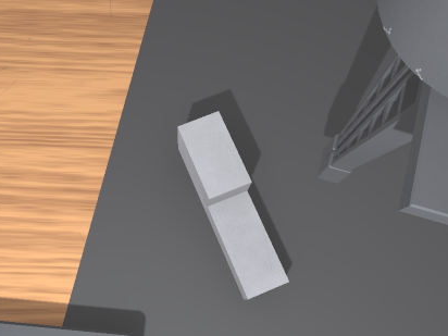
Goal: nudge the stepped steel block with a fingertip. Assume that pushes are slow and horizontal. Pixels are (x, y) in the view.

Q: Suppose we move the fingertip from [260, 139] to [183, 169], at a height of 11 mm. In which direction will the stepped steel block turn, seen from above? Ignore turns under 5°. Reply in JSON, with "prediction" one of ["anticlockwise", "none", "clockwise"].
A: {"prediction": "anticlockwise"}
